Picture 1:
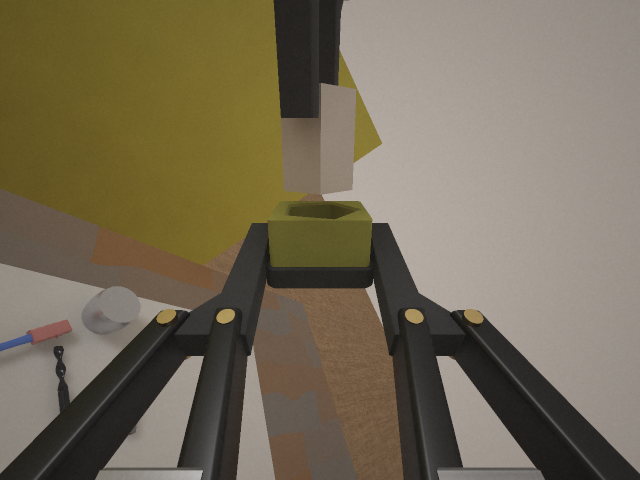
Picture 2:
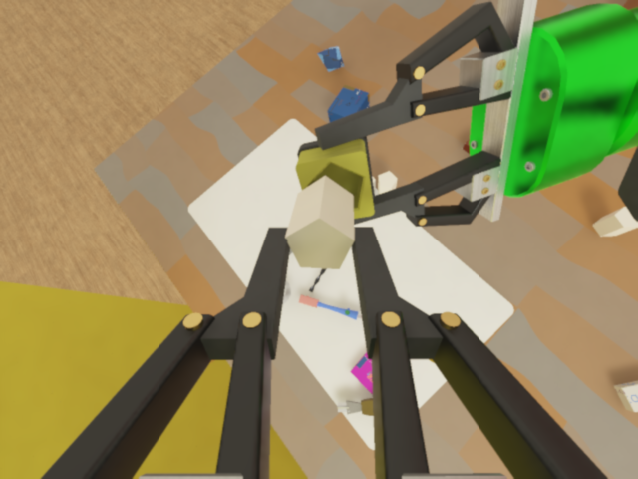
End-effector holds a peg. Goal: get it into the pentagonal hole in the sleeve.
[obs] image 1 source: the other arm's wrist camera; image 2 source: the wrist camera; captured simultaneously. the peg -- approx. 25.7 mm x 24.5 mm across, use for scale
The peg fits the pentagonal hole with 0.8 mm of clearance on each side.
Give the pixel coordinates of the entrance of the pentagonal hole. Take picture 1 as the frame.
(319, 209)
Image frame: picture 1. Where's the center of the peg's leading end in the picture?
(317, 188)
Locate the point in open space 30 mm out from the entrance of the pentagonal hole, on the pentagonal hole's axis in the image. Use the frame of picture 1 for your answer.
(319, 123)
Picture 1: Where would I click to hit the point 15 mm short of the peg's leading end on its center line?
(317, 148)
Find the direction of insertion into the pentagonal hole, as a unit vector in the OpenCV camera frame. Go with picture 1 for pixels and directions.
[0.00, 0.95, 0.32]
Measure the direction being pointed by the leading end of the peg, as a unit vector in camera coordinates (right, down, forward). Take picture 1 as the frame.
[0.00, 0.95, 0.32]
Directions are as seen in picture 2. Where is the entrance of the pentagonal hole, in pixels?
(336, 191)
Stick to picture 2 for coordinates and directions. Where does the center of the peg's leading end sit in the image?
(325, 201)
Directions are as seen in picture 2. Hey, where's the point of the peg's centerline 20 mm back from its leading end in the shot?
(322, 226)
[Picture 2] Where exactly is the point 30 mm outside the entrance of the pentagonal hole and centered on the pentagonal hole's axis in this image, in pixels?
(334, 227)
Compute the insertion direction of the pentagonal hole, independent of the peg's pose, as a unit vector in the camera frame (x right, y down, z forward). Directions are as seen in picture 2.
[0.08, -0.62, 0.78]
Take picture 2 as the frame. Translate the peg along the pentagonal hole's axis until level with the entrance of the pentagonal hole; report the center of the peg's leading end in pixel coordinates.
(326, 194)
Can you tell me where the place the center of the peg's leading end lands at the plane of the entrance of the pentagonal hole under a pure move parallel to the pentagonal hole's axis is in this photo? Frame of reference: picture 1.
(317, 206)
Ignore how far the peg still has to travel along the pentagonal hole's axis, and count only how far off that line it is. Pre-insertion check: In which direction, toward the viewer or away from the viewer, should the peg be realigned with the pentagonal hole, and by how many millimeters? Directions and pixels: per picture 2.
Toward the viewer, 2.4 mm
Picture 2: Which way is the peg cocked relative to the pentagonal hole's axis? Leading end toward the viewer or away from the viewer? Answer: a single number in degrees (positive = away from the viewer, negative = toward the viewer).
0.0
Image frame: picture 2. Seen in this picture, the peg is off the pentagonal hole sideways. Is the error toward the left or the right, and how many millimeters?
Toward the left, 4.9 mm
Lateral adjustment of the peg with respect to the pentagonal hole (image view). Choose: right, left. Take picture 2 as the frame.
Right
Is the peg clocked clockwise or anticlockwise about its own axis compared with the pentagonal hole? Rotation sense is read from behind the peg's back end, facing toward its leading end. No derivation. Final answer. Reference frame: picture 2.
Clockwise
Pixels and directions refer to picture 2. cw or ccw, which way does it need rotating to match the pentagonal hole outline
ccw
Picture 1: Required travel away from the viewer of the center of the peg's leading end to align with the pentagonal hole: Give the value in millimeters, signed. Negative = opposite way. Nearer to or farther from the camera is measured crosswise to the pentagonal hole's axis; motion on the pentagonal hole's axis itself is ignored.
-5.4
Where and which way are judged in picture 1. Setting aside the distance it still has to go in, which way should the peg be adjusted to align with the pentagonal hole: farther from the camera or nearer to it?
Nearer
